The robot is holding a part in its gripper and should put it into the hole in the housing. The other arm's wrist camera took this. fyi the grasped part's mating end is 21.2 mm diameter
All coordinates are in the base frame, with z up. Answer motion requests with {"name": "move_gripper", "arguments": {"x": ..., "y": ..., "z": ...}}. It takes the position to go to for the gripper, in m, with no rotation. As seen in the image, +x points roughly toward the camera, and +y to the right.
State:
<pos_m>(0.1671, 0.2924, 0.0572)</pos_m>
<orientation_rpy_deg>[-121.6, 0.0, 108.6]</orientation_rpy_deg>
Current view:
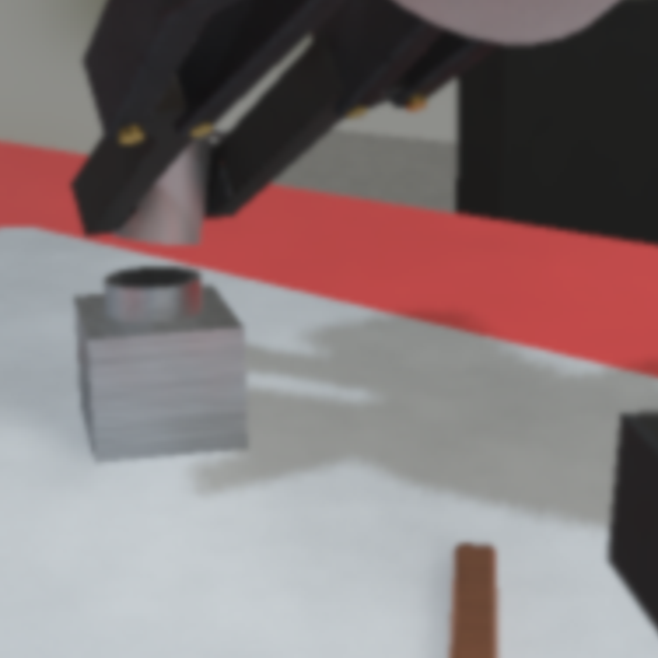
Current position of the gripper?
(0.1671, 0.2924, 0.0572)
